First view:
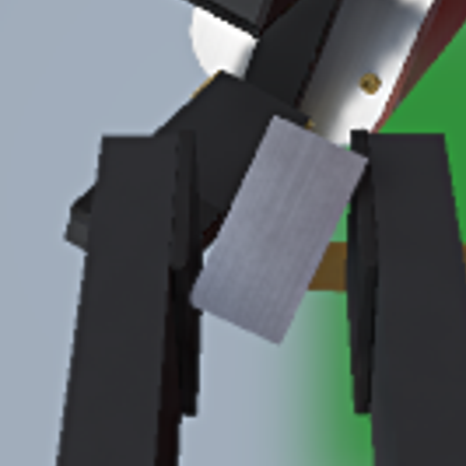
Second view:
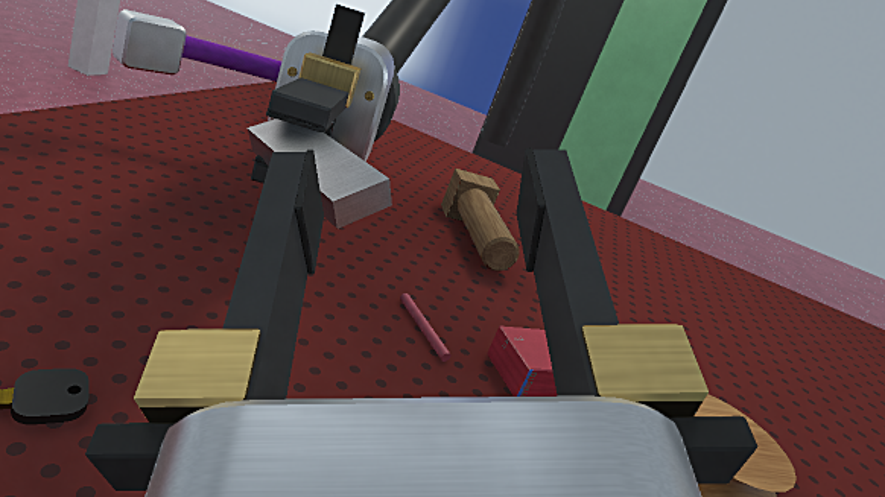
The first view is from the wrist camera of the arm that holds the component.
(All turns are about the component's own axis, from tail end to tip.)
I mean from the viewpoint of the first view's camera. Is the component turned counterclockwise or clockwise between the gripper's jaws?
clockwise
